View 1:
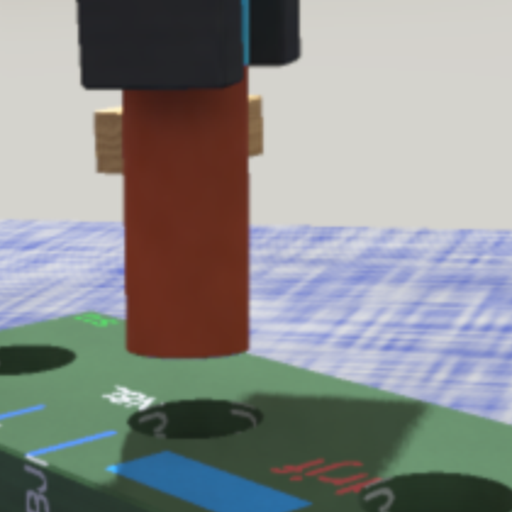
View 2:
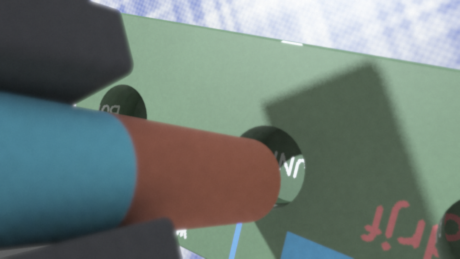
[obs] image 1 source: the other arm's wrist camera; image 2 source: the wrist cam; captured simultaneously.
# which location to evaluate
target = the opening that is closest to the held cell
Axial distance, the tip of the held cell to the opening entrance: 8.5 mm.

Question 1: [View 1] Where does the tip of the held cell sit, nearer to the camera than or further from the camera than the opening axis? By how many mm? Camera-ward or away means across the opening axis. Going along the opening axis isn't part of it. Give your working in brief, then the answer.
View 1: leading end at [188, 351], opening at [195, 418]
View 2: leading end at [244, 180], opening at [264, 167]
Let g be the gap along the axis, d the offset away from view 1's camera, and s the offset to the right in view 1
s ≈ -0.5 mm
In view 1 it looks 7.7 mm out along the axis: 0.96 g + 0.29 d = 7.7
In view 2 it looks 1.6 mm across the axis (down is positive): -0.89 d - 0.46 s = 1.6
Solving: g = 8.5 mm, d = -1.5 mm
So: 1.5 mm nearer
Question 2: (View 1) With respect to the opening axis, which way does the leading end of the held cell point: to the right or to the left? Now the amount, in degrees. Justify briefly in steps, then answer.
Leading end at [188, 351]
20 mm back along its center line: [185, 176]
If it were straight, that would be at [180, 178]
The difference has a component of 5.3 px to the right
At about 8.9 px/mm, that's 5.3 / 8.9 = 0.6 mm
Its rear end leans asin(0.6 / 20) = 2° that way, so its leading end points to the left
So: 2 degrees left
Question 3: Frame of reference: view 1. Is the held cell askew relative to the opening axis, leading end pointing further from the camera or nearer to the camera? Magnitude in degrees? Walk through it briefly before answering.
If it were straight, the held cell would be seen about 75° from end-on
It's seen about 82° from end-on
Its rear end leans 82 - 75 = 7° further from the camera, so its leading end points nearer to the camera
So: 7 degrees nearer
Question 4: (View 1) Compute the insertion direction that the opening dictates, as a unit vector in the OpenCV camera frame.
[0.05, 0.96, 0.26]
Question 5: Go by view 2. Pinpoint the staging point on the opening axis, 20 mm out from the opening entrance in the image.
[204, 177]
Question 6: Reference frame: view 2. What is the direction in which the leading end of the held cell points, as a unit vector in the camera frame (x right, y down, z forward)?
[0.56, 0.11, 0.82]
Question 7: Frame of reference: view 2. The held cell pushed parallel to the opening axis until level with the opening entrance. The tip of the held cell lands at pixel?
[267, 176]
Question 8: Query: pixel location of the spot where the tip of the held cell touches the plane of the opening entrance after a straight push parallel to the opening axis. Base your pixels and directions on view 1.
[191, 422]
